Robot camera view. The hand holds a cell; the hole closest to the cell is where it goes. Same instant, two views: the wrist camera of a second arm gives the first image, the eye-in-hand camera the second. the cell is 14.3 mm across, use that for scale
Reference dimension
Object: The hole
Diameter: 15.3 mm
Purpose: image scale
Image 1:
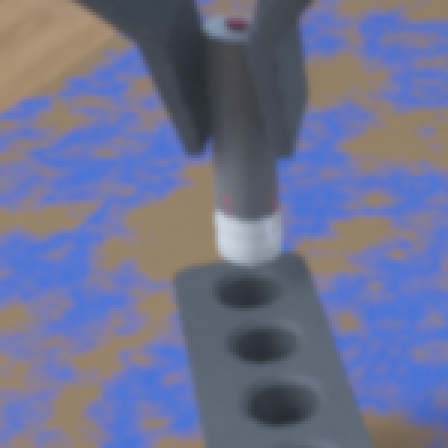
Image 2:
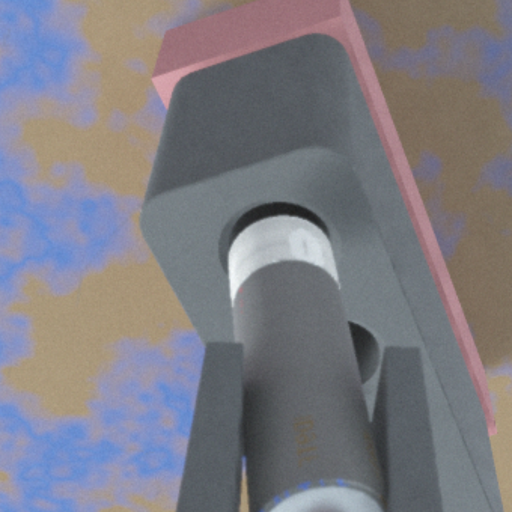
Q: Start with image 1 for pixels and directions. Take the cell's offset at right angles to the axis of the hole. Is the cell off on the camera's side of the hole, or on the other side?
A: the other side

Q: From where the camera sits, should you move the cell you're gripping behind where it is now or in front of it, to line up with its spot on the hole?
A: In front

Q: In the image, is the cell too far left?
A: No

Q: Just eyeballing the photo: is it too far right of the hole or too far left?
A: It's too far right.

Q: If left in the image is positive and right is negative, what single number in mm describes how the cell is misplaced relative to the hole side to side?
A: -1.5 mm

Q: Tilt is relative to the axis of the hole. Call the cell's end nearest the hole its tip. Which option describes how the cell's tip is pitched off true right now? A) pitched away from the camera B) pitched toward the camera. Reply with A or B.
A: A

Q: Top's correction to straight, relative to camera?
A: 2° away from the camera.

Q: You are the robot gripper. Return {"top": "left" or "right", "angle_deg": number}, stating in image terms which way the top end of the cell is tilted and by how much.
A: {"top": "right", "angle_deg": 6}

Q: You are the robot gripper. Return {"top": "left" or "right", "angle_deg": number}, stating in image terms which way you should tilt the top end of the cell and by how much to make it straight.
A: {"top": "left", "angle_deg": 6}

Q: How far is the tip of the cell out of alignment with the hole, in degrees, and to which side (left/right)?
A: 6 degrees, left
